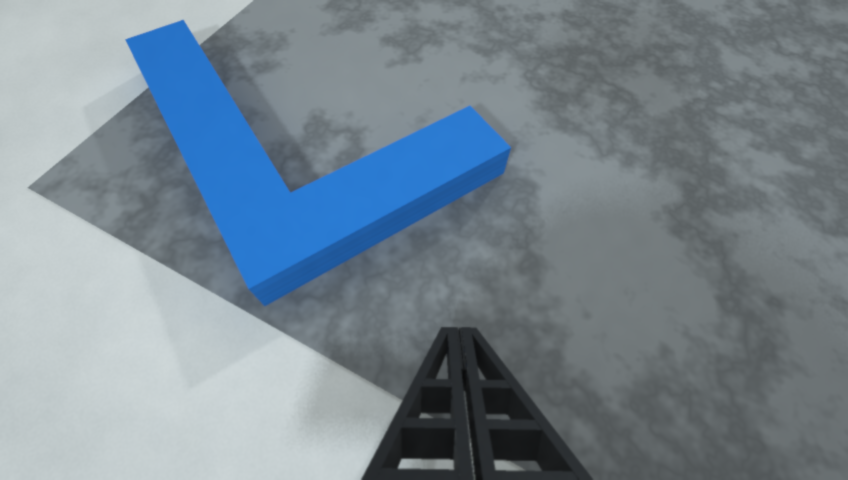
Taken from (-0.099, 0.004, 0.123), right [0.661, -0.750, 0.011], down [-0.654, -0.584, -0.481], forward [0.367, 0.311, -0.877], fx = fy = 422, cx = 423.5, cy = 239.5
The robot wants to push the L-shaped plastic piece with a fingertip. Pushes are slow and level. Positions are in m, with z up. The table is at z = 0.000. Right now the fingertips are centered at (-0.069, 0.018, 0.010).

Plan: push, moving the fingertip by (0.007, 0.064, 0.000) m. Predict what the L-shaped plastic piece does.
It slides along with almost no turn.
